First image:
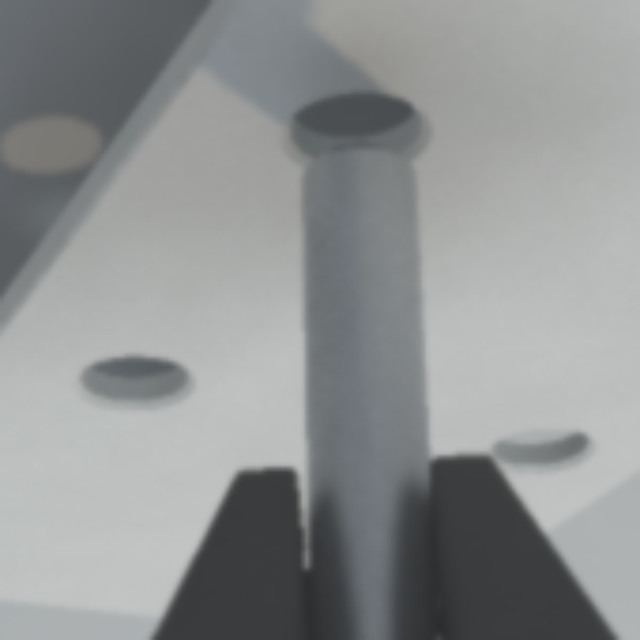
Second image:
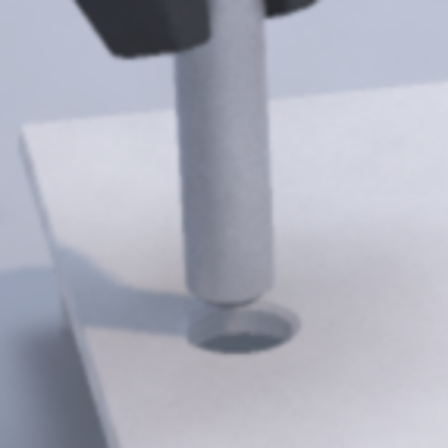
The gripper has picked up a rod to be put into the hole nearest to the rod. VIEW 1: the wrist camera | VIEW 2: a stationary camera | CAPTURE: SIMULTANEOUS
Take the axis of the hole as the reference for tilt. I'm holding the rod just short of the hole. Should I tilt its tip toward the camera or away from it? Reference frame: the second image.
Toward the camera.
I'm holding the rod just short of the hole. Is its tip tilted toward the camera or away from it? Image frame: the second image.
Away from the camera.
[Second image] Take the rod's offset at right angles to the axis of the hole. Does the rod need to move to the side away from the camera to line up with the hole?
No
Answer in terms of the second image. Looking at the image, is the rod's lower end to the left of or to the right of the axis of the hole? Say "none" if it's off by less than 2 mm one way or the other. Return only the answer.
none
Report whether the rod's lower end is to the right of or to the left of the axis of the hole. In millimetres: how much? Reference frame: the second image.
Left, 0.8 mm
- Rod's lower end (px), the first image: (358, 161)
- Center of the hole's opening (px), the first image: (356, 136)
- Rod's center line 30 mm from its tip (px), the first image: (370, 509)
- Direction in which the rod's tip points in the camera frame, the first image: [-0.03, -0.90, 0.44]
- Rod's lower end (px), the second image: (230, 293)
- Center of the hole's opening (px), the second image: (239, 326)
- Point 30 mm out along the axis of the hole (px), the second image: (228, 60)
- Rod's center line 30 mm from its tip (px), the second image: (218, 33)
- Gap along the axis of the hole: 3.3 mm
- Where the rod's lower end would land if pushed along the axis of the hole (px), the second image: (232, 322)
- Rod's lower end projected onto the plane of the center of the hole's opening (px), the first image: (356, 127)
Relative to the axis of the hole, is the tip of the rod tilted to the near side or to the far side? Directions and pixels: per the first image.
Near side
